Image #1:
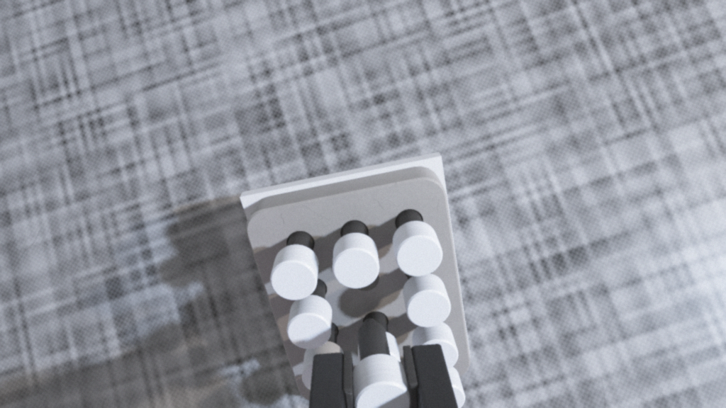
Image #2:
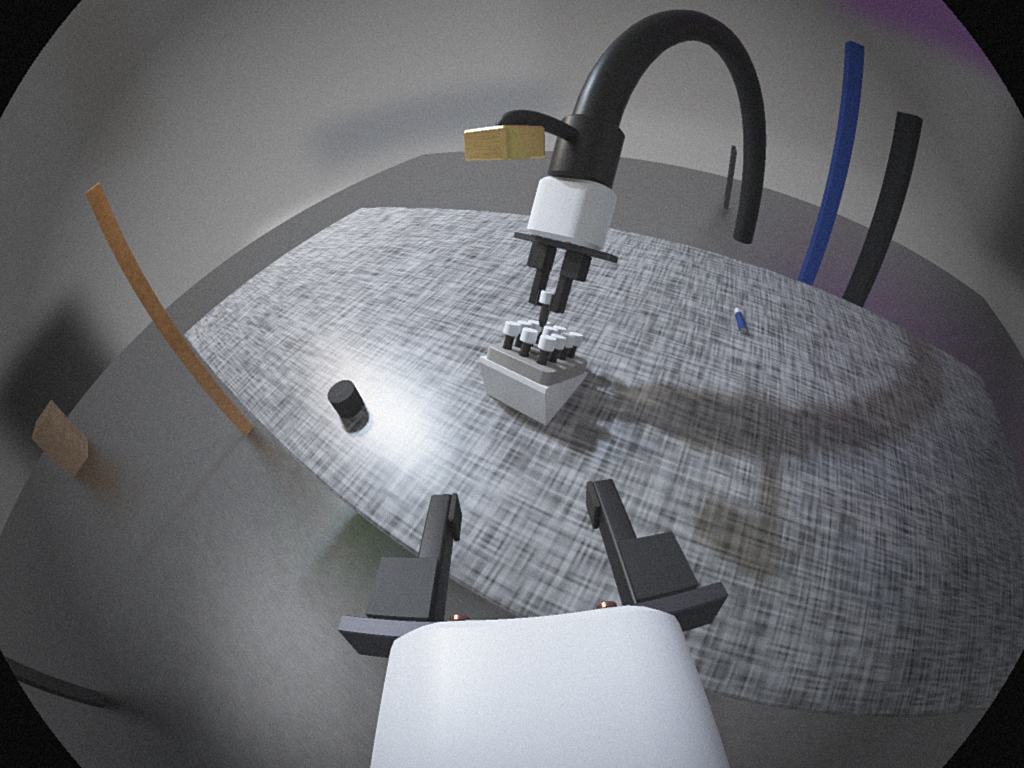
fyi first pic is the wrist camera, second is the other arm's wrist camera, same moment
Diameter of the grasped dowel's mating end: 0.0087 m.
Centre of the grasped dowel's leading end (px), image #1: [369, 323]
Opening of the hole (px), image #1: [365, 279]
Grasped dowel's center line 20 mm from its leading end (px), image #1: [377, 368]
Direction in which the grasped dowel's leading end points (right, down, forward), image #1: [-0.09, -0.38, 0.92]
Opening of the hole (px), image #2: [534, 353]
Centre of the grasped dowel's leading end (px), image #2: [541, 326]
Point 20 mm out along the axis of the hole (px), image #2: [540, 333]
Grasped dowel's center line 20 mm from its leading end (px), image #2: [546, 305]
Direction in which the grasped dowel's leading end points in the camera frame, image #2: [-0.20, 0.92, 0.33]
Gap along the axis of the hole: 26.7 mm
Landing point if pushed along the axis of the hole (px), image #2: [534, 353]
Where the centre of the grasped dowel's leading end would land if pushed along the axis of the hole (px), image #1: [366, 278]
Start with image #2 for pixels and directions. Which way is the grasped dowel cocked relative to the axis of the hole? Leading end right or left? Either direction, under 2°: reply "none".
Right
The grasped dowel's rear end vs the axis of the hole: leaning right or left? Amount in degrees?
3° left
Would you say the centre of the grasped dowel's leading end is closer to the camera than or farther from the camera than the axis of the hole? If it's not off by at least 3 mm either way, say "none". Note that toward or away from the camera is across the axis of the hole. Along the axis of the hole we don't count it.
none
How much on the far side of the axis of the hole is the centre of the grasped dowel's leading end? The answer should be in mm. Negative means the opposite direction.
-0.2
